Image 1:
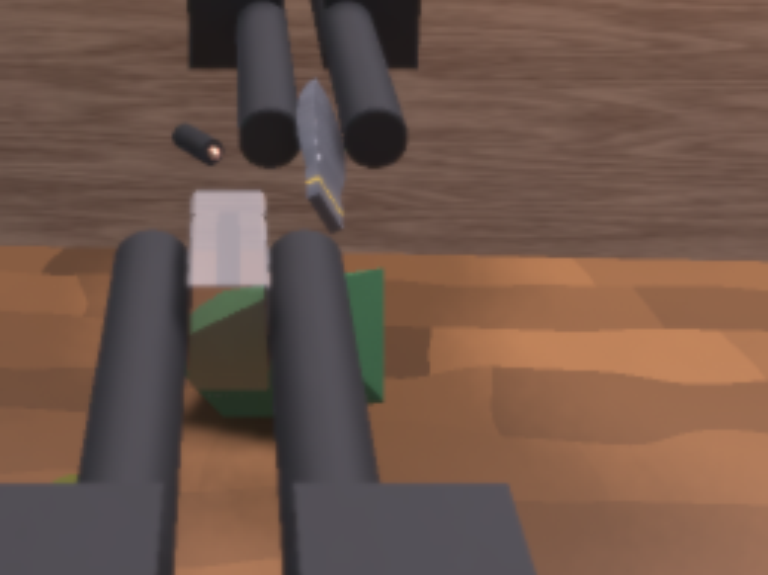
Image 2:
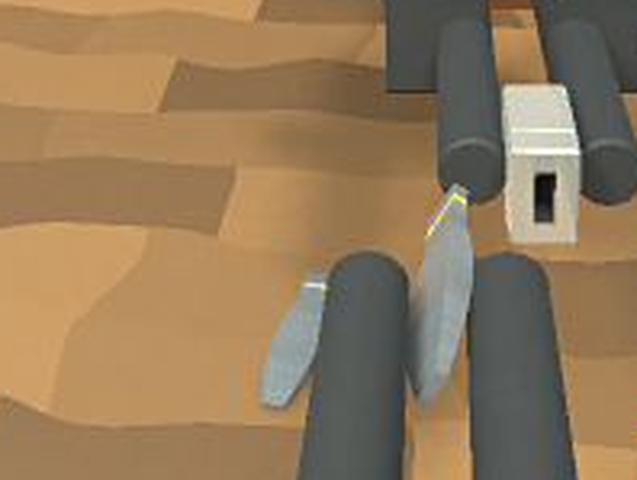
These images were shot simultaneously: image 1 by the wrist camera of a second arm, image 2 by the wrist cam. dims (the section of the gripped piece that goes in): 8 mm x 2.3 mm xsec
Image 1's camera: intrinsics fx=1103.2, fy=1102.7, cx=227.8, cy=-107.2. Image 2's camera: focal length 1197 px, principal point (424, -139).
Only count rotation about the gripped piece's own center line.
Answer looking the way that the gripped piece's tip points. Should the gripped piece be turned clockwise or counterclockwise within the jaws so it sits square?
counterclockwise
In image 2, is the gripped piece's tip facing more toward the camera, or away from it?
away
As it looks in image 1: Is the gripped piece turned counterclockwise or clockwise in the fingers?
counterclockwise
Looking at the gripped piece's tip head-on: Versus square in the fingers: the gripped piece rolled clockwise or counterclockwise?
counterclockwise
